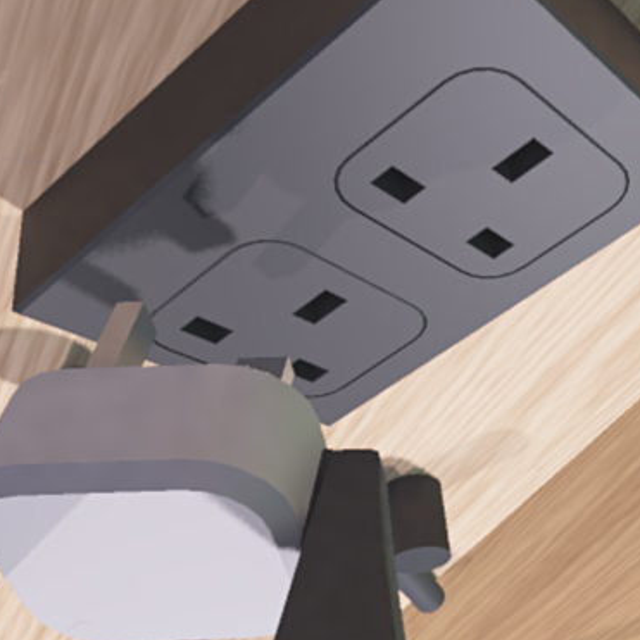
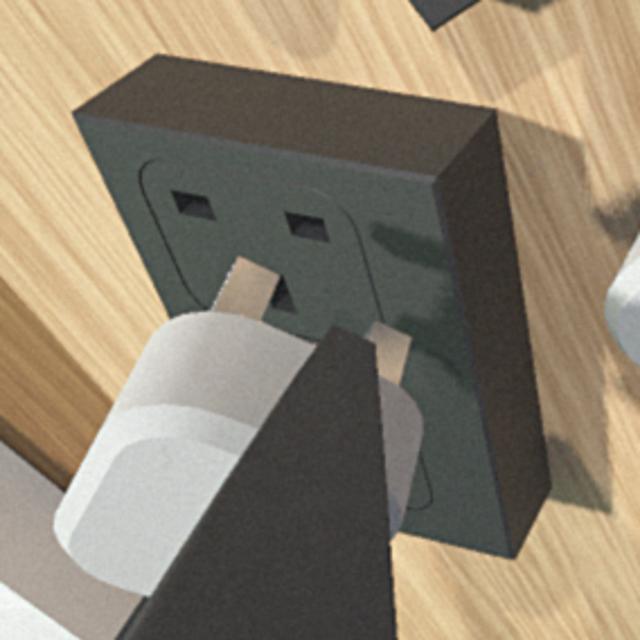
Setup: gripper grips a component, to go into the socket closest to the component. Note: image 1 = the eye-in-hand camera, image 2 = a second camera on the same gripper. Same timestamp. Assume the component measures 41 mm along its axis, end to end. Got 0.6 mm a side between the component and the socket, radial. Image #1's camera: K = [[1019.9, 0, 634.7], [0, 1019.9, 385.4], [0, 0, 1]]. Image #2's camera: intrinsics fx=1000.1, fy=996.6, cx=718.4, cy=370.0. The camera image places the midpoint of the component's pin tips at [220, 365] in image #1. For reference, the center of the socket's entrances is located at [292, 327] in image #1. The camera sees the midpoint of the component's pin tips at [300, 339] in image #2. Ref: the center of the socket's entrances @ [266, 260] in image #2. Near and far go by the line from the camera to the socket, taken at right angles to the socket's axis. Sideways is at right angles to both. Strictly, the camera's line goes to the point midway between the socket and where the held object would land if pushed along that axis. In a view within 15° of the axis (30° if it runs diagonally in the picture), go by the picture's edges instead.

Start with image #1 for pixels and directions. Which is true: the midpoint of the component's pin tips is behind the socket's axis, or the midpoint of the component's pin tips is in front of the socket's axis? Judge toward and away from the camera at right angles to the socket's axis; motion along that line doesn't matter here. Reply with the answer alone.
In front
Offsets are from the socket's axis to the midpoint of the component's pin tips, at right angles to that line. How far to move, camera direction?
11 mm away from the camera.
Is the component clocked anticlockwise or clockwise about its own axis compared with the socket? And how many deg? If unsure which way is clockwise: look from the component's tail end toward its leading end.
Clockwise, 37°
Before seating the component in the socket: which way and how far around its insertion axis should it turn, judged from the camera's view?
counterclockwise 37°
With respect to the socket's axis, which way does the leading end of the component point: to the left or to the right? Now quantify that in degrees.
Right, 14°
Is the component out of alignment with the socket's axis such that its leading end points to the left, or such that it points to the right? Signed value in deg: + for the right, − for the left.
+14
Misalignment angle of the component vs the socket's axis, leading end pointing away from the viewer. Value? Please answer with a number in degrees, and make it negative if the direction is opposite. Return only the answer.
+11
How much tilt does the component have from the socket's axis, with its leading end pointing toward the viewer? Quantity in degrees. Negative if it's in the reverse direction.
-11
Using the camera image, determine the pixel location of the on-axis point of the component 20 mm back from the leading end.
[187, 457]
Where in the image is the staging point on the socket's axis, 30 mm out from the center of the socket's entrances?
[301, 469]
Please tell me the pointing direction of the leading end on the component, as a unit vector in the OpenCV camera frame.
[-0.04, -0.70, 0.72]
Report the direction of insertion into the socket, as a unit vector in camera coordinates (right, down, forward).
[-0.22, -0.83, 0.51]
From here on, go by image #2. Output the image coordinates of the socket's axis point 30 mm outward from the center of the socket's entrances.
[155, 373]
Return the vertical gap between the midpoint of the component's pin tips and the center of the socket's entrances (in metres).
0.016 m
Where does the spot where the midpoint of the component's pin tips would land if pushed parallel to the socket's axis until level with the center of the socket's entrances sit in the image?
[349, 281]
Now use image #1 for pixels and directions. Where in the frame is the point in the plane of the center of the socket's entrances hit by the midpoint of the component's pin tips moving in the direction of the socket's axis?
[219, 289]
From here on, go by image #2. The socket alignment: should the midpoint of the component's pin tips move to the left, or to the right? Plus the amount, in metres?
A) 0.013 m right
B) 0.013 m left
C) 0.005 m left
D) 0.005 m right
B
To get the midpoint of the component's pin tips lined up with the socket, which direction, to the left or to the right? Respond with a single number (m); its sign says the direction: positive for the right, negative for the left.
-0.013
